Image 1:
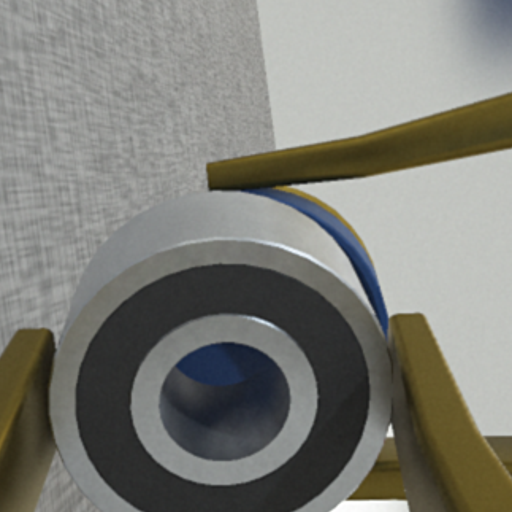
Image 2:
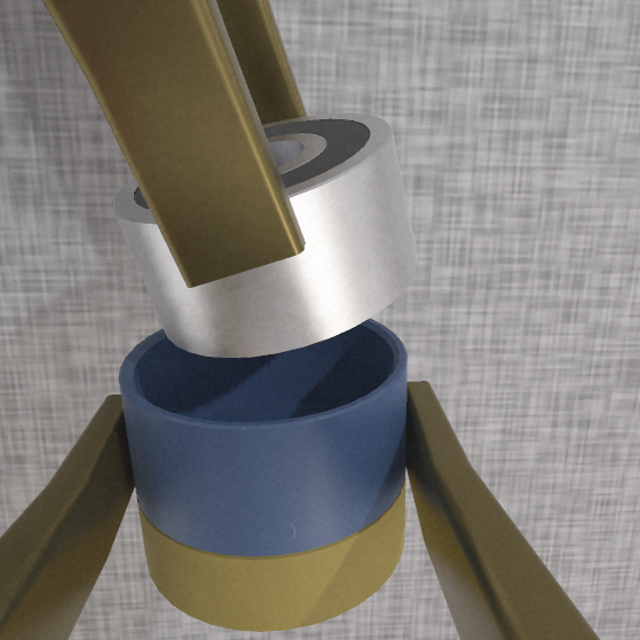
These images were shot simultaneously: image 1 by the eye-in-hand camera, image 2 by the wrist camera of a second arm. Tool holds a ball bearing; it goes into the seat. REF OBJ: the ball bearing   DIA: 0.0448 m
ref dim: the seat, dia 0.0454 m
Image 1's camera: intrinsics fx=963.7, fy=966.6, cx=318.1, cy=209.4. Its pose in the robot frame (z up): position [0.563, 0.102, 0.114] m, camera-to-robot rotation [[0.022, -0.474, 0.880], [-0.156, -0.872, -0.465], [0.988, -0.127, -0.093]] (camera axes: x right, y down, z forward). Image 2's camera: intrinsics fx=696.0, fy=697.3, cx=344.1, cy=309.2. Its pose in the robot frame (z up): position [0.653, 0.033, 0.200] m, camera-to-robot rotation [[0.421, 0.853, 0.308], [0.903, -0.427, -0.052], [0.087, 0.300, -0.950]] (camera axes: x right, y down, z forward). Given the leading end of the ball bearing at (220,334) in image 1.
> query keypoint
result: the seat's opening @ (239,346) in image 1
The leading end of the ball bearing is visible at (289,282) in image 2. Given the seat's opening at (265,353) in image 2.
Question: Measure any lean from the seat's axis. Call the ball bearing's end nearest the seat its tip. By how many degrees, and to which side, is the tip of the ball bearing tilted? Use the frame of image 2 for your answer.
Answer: 13° to the right
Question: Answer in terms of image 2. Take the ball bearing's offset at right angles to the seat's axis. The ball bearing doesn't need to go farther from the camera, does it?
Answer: No, it doesn't.
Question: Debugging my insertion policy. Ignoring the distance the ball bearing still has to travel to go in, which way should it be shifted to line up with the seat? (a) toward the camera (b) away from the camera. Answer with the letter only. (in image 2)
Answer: a
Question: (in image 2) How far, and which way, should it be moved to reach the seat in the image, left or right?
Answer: 4.8 mm left
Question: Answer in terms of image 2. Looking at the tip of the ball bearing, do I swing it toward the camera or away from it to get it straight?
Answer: Toward
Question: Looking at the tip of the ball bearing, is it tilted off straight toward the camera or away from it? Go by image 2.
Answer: Away
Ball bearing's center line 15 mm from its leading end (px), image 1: (223,378)
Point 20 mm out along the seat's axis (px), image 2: (258,244)
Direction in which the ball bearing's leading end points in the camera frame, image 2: [0.23, 0.85, 0.47]
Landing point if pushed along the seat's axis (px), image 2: (292,349)
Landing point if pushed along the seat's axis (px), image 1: (229,318)
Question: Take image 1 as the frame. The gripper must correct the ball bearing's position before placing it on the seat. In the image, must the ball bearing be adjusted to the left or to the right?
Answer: To the right
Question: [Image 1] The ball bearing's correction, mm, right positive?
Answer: 1.5 mm
